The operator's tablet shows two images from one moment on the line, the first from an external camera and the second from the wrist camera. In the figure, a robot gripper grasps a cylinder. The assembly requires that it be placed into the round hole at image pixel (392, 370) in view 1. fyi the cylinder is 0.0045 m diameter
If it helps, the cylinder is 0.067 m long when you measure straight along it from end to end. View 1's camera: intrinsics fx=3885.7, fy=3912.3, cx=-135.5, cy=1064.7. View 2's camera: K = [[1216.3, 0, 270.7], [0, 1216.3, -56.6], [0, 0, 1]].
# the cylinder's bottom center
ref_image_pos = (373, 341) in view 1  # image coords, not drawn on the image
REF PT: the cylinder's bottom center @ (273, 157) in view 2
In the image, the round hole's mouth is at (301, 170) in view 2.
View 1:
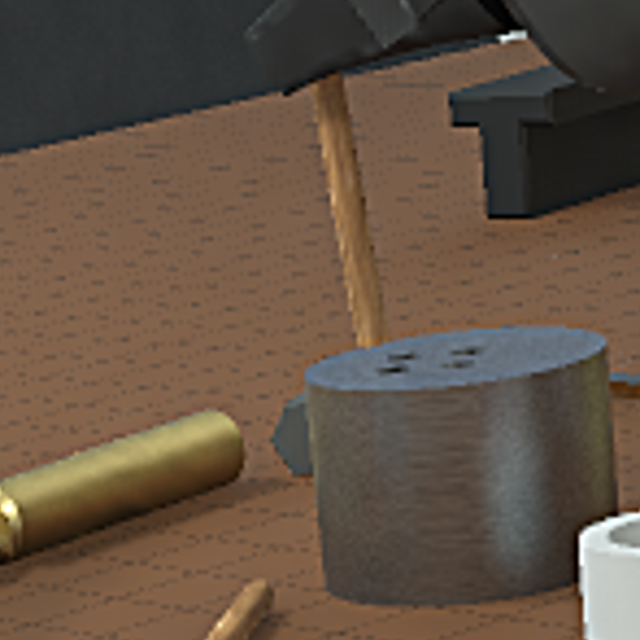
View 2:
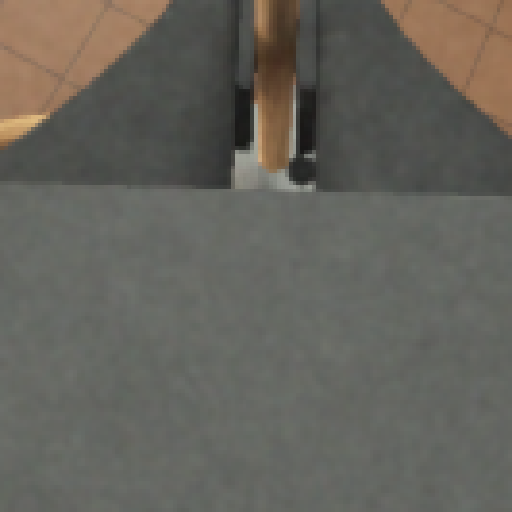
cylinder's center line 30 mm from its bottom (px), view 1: (335, 130)
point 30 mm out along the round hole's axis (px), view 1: (372, 151)
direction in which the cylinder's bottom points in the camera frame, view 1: [0.23, 0.85, 0.47]
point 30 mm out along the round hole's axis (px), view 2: (355, 109)
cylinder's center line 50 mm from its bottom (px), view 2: (277, 25)
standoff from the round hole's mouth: 5.1 mm
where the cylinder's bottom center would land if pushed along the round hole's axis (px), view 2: (266, 166)
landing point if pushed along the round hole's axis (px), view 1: (377, 378)
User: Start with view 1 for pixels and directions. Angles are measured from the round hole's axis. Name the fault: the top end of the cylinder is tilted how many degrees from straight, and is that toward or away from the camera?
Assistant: 10.1 degrees toward the camera
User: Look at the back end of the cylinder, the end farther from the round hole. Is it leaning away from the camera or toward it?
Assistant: Toward it
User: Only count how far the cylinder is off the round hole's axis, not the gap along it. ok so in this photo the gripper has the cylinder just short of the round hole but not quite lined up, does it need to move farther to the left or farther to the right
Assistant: farther to the right
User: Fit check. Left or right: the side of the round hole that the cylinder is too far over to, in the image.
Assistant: Left
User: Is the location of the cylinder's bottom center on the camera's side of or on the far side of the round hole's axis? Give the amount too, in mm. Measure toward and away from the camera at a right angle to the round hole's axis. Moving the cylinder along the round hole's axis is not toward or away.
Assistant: camera's side, 4.7 mm
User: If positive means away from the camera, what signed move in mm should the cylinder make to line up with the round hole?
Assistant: +4.7 mm
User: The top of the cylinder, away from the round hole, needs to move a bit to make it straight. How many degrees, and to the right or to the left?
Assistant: 4.8° to the right
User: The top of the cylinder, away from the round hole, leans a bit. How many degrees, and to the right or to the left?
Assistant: 4.8° to the left
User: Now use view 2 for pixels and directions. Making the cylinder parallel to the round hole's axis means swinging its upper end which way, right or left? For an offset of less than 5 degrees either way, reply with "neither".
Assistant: right
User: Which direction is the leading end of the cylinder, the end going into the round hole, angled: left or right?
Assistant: right
